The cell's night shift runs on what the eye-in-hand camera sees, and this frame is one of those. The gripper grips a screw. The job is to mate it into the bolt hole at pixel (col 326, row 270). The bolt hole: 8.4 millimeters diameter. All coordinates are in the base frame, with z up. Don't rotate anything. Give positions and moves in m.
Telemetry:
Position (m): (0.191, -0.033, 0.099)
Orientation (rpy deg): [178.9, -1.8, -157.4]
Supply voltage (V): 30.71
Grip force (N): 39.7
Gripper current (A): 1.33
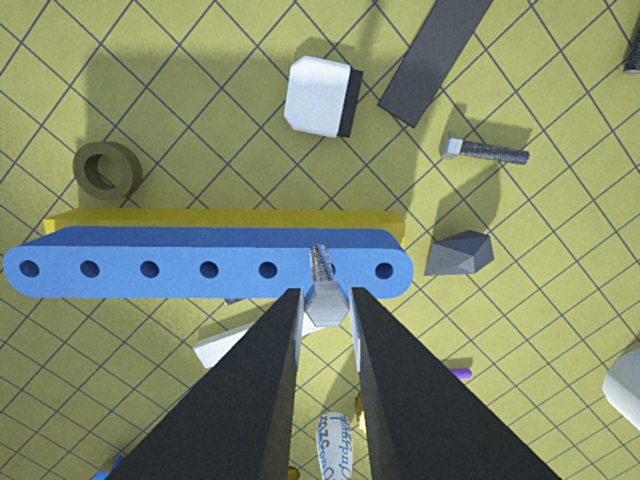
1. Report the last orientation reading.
[178.9, -1.8, -157.4]
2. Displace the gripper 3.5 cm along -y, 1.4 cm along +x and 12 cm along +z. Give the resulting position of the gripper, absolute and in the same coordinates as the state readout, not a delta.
(0.205, -0.068, 0.219)
